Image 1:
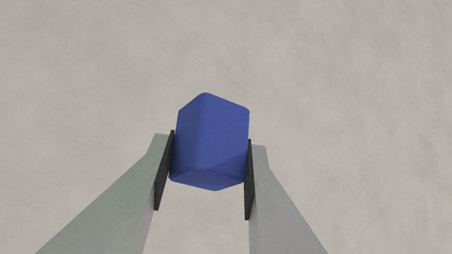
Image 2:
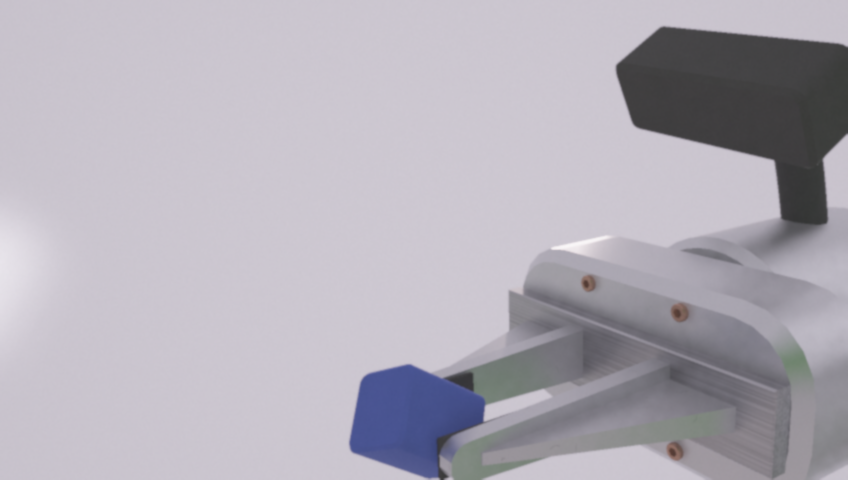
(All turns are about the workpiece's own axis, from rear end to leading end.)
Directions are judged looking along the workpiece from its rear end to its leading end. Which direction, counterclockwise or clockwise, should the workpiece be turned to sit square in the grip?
counterclockwise
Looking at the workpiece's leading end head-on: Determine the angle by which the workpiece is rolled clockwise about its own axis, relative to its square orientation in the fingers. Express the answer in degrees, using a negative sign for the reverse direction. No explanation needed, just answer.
-28
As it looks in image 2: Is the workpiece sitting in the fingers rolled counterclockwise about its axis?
yes
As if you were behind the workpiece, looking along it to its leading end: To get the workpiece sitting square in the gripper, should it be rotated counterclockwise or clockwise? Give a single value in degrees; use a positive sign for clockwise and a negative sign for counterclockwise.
-28
